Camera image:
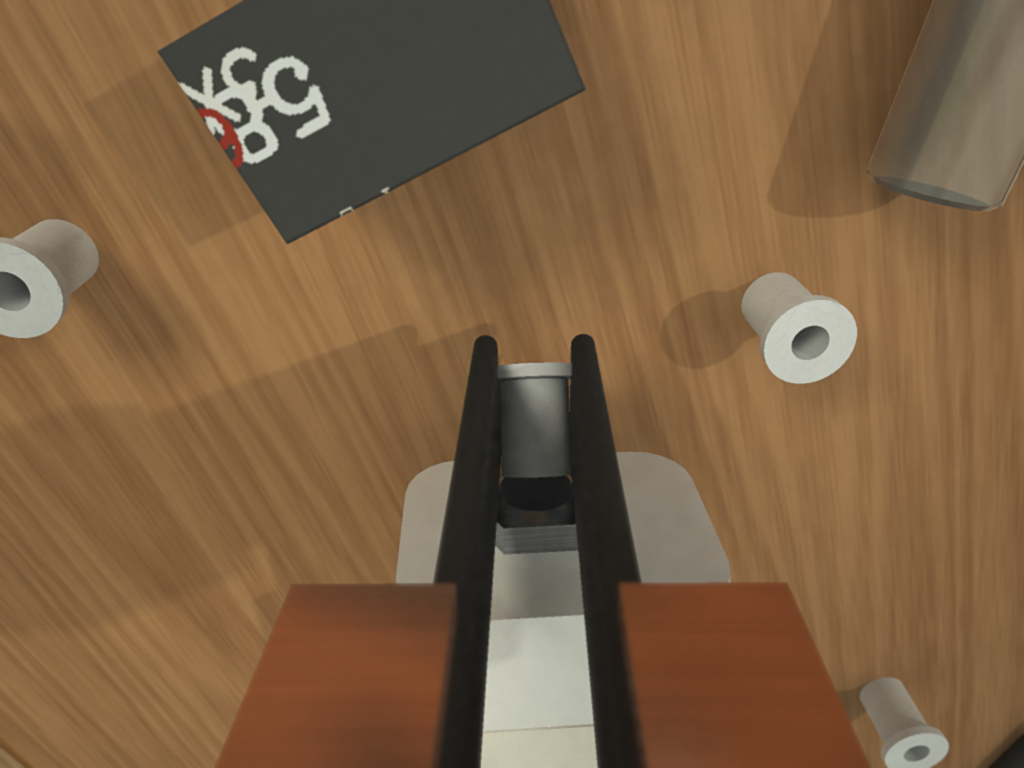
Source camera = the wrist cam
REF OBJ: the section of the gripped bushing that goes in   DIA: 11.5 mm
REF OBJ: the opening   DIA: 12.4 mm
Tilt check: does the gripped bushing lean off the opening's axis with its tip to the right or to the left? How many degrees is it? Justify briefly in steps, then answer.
Tip at [536, 474]
10 mm back along its center line: [534, 413]
If it were straight, that would be at [536, 423]
The difference has a component of 1.9 px to the left
At about 6.21 px/mm, that's 1.9 / 6.21 = 0.3 mm
Its tail end leans asin(0.3 / 10) = 2° that way, so its tip points to the right
Answer: right, 2 degrees
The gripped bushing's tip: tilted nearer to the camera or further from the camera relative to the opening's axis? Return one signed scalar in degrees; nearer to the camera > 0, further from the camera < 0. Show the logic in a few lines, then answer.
If it were straight, the gripped bushing would be seen about 54° from end-on
It's seen about 86° from end-on
Its tail end leans 86 - 54 = 32° further from the camera, so its tip points nearer to the camera
Answer: 32
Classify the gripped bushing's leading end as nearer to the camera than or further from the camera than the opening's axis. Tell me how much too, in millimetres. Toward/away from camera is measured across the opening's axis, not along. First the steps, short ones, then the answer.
Tip at [536, 474], opening at [536, 486]
Gap along the axis ≈ 3.3 mm
Pushed straight in, it lands at [537, 490]
Its miss has a component of 4.6 px nearer to the camera
Scale that way ≈ 3.68 px/mm
Offset = 4.6 / 3.68 = 1.2 mm
Answer: nearer, 1.2 mm
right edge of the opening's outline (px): [572, 486]
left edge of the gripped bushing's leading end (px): [502, 475]
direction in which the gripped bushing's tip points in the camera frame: [0.03, 1.00, -0.06]
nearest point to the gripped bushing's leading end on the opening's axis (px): [535, 470]
